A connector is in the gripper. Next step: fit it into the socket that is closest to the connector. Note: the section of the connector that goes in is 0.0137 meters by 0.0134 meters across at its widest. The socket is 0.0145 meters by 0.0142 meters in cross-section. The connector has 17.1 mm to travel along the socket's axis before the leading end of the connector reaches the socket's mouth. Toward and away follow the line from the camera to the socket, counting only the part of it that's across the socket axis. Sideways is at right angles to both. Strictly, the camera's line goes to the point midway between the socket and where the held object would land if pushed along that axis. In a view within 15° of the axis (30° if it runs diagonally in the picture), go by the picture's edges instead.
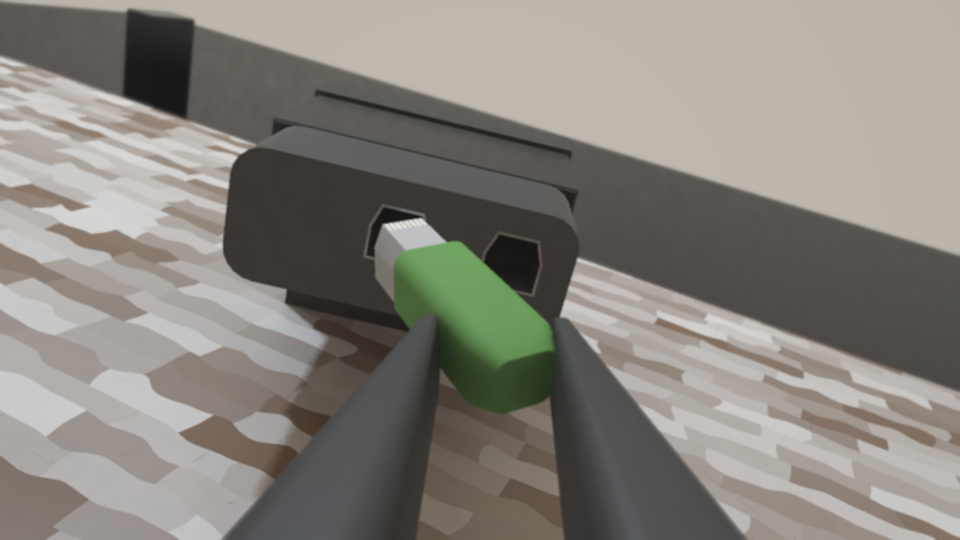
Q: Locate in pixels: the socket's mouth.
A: (397, 236)
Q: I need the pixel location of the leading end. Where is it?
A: (402, 247)
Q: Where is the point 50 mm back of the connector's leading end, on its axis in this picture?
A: (505, 361)
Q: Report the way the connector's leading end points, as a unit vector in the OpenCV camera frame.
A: [-0.46, -0.44, 0.77]
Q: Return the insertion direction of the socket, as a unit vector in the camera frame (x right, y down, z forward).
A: [0.05, -0.35, 0.93]
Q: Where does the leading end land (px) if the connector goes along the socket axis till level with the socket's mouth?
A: (411, 225)
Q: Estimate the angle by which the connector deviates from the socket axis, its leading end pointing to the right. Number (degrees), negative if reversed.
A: -31
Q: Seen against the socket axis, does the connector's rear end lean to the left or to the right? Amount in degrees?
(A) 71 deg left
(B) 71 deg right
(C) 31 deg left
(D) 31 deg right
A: D
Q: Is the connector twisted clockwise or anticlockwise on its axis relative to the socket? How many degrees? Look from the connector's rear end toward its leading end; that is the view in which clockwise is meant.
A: Anticlockwise, 12 deg
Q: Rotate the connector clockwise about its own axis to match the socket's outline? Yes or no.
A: Yes
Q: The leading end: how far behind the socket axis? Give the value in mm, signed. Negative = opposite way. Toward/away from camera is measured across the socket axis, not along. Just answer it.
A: -4
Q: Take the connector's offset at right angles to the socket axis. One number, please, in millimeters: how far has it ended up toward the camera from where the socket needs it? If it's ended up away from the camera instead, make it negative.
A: +4 mm
